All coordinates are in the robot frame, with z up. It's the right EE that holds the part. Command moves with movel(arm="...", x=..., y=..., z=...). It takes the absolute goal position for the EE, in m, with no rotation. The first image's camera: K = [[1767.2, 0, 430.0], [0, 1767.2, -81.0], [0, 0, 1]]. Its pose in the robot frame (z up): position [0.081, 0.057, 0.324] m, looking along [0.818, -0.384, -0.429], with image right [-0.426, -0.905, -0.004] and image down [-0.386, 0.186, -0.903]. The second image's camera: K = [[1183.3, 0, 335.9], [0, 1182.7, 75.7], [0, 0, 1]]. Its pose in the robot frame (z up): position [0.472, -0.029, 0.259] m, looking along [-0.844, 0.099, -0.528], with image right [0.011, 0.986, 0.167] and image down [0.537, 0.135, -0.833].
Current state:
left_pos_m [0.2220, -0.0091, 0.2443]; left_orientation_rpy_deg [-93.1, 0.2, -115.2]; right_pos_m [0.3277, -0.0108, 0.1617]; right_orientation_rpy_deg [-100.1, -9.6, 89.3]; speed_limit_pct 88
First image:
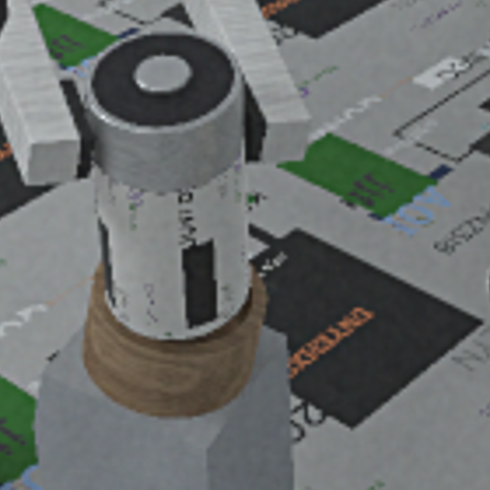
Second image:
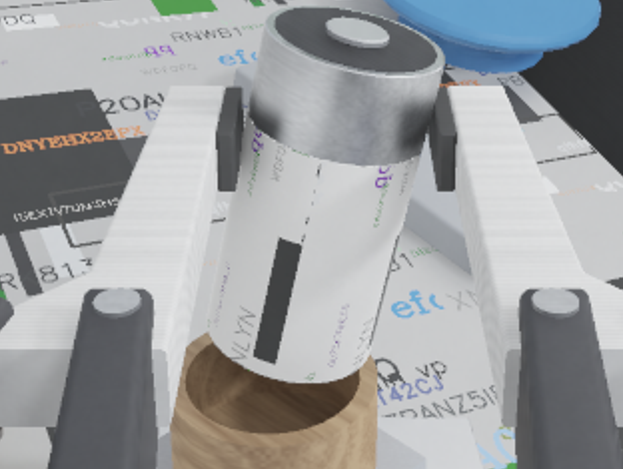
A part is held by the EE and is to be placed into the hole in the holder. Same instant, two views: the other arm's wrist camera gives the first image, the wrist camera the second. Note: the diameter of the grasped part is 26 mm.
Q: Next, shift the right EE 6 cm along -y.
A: movel(arm="right", x=0.3277, y=-0.0708, z=0.1617)
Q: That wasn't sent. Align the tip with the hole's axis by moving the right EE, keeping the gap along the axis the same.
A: movel(arm="right", x=0.3314, y=-0.0133, z=0.1619)
